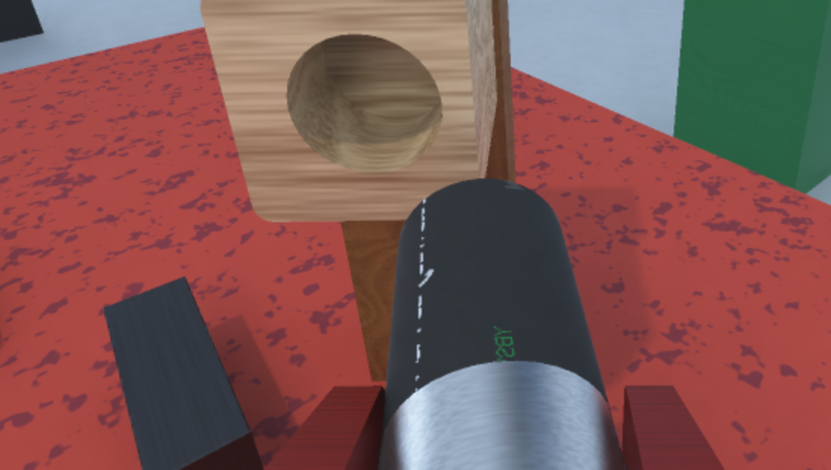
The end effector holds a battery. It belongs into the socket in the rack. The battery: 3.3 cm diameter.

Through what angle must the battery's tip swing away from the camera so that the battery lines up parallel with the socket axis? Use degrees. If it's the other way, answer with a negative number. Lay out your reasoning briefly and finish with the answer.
Tip at (481, 246)
30 mm back along its center line: (492, 362)
If it were straight, that would be at (465, 364)
The difference has a component of 6.6 px toward the camera
At about 4.56 px/mm, that's 6.6 / 4.56 = 1.4 mm
Its back end leans asin(1.4 / 30) = 3° that way, so its tip points away from the camera
So: -3
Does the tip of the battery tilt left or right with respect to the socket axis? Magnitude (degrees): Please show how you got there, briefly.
Tip at (481, 246)
30 mm back along its center line: (492, 362)
If it were straight, that would be at (465, 364)
The difference has a component of 24.7 px right
At about 6.12 px/mm, that's 24.7 / 6.12 = 4.0 mm
Its back end leans asin(4.0 / 30) = 8° that way, so its tip points left
So: Left, 8°
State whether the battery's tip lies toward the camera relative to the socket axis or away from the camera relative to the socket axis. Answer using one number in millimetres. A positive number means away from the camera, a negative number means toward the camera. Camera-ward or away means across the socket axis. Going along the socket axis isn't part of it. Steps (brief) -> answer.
Tip at (481, 246), socket at (365, 107)
Gap along the axis ≈ 21.6 mm
Pushed straight in, it lands at (490, 187)
Its miss has a component of 41.2 px away from the camera
Scale that way ≈ 3.84 px/mm
Offset = 41.2 / 3.84 = 10.7 mm
So: 10.7
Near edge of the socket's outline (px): (382, 38)
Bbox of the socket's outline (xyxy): [286, 34, 442, 172]
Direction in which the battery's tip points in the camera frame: [-0.14, -0.45, 0.88]
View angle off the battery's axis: 38°
